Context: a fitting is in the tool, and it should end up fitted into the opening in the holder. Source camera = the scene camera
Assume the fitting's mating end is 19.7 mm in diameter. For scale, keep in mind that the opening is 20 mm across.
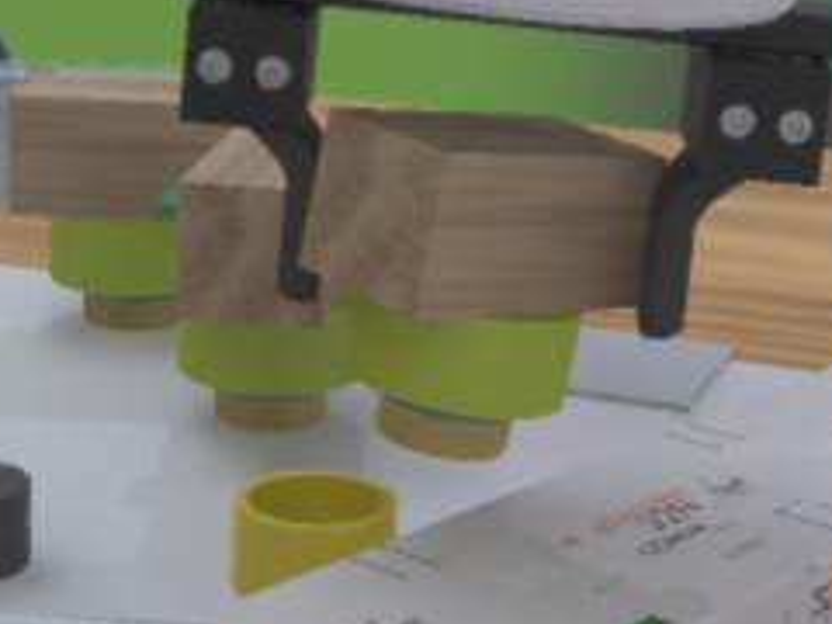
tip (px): (440, 438)
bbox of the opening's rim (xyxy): [246, 474, 384, 524]
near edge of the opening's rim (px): (313, 524)
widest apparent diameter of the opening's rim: 138 px
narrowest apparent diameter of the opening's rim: 49 px
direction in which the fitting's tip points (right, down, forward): [-0.19, 0.97, 0.12]
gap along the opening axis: 8.0 mm
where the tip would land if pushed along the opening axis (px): (437, 490)
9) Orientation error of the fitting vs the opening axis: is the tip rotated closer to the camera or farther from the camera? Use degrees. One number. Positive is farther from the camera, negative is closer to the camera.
-1.8
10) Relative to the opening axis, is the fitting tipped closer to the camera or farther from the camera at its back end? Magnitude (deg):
1.8° farther
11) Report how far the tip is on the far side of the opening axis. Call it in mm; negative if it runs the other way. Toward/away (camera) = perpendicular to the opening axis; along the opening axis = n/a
+5.0
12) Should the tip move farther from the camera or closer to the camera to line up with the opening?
closer
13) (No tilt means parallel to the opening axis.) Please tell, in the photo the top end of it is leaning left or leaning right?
right
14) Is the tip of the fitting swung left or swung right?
It's swung left.
